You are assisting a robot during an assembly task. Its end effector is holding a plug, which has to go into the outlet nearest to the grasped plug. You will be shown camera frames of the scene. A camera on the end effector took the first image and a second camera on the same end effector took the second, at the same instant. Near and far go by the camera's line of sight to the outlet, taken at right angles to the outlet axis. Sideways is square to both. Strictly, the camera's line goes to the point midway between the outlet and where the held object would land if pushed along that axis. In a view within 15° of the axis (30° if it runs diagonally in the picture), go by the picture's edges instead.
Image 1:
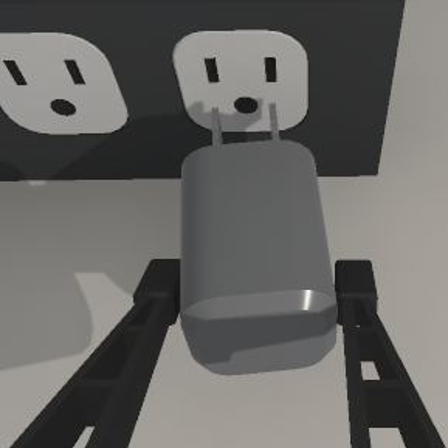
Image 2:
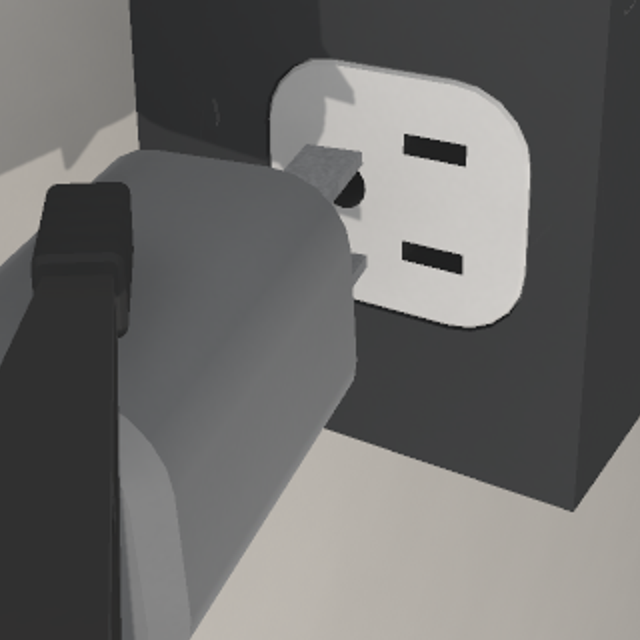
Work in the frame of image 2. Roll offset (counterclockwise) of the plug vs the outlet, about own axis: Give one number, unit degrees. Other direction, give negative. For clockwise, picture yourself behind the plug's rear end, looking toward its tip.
0

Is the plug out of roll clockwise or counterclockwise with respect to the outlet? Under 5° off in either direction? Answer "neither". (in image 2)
neither

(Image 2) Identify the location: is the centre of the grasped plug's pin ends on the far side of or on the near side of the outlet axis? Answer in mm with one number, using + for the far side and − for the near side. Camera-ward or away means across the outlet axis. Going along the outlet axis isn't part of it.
6.5

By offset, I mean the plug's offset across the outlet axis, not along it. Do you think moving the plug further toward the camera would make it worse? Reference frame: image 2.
No

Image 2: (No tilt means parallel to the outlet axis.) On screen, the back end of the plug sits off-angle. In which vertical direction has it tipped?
Down

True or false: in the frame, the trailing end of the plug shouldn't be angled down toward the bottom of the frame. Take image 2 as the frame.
True

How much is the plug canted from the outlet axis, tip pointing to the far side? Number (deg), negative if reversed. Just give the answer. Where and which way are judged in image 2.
2

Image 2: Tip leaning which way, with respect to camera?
Away from the camera.

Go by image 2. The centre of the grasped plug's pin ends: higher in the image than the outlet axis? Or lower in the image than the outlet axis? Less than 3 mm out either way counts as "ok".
Higher

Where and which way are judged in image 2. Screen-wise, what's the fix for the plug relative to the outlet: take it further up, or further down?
Take it further down on the screen.
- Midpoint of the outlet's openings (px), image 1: [243, 87]
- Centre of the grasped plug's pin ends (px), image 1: [246, 132]
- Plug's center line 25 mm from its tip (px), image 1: [253, 214]
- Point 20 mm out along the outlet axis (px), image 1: [240, 159]
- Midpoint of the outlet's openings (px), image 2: [390, 195]
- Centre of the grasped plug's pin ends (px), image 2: [294, 197]
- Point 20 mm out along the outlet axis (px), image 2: [295, 269]
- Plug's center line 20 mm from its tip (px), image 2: [214, 293]
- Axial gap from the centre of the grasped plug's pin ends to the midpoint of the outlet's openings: 5.4 mm
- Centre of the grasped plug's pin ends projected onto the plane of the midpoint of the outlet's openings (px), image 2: [319, 179]
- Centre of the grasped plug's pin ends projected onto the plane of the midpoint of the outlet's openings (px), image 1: [247, 114]

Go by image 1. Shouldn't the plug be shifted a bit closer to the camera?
Yes

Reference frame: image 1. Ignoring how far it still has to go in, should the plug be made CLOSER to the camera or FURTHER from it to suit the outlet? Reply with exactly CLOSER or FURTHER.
CLOSER
